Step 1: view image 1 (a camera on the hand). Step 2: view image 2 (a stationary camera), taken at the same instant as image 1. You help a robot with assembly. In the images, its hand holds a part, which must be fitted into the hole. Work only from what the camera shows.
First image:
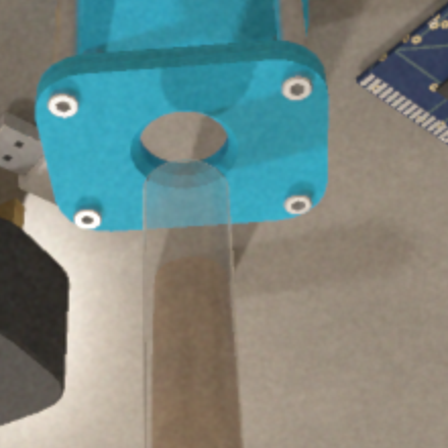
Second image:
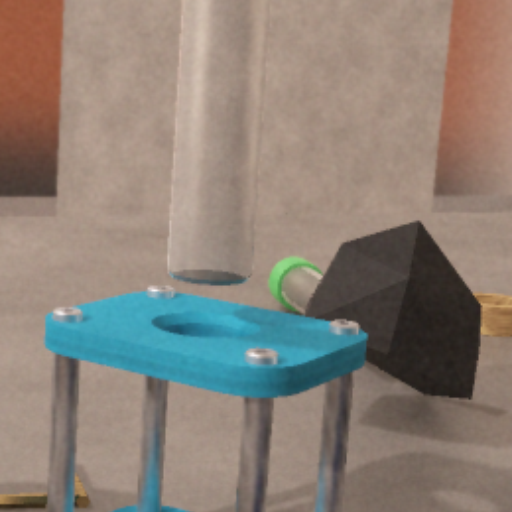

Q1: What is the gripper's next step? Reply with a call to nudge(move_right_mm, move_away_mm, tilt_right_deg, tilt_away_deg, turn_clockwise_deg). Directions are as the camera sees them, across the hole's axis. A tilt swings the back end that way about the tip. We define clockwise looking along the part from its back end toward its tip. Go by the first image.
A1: nudge(-0.1, 0.0, 0, 0, 0)
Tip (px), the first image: (185, 186)
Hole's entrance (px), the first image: (184, 151)
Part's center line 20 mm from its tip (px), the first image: (188, 275)
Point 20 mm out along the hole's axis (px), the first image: (186, 235)
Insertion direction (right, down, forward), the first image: [-0.02, -0.80, 0.60]
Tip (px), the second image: (209, 277)
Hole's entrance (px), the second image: (205, 324)
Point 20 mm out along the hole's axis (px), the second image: (212, 213)
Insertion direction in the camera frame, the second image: [-0.05, 0.97, 0.24]
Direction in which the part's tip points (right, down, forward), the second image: [-0.06, 0.97, 0.24]
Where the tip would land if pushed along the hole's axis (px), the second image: (206, 324)
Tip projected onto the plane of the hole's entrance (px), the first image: (184, 151)
